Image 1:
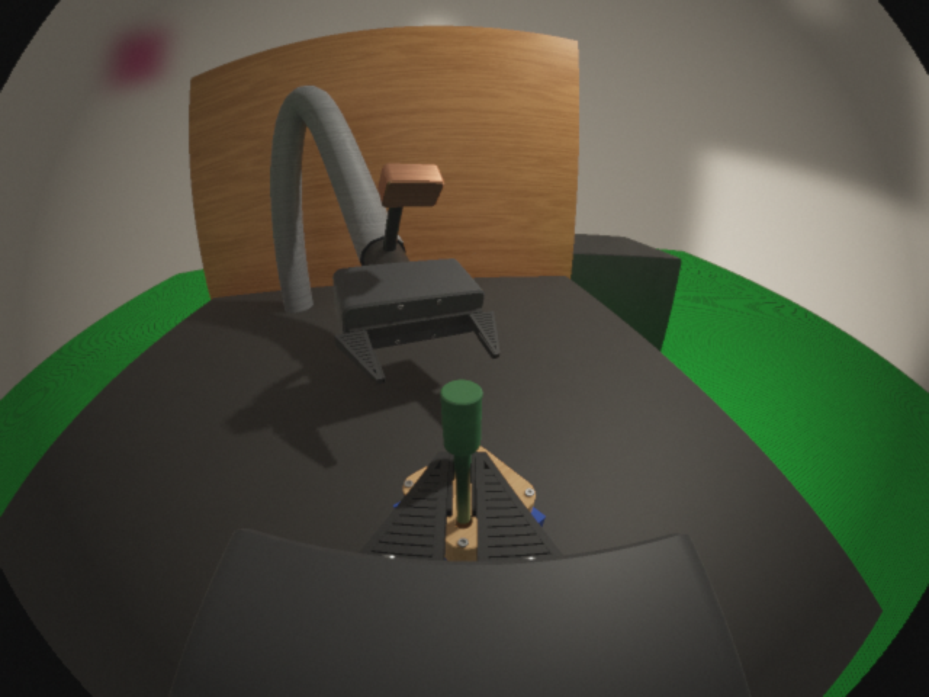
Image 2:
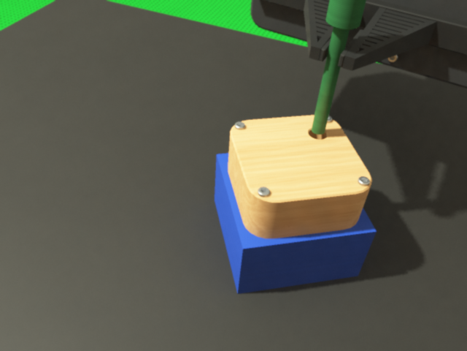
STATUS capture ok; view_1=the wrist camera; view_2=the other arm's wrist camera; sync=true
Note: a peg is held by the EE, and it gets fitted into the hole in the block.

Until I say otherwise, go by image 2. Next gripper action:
It's lined up and straight, so push it straight in.

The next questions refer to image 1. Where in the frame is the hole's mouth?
(463, 521)

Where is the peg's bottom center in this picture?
(463, 518)

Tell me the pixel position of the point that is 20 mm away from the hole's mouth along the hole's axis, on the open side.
(462, 498)

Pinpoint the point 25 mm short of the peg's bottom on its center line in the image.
(462, 488)

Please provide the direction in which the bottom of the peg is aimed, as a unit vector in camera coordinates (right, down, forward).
[0.00, 0.90, 0.44]

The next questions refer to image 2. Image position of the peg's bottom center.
(318, 130)

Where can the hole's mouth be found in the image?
(317, 133)

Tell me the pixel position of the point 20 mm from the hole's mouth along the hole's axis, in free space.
(326, 97)

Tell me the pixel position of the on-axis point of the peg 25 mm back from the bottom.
(328, 83)

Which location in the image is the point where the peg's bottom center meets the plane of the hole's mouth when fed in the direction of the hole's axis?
(317, 133)

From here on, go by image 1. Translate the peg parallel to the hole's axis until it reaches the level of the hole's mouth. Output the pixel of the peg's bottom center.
(463, 520)
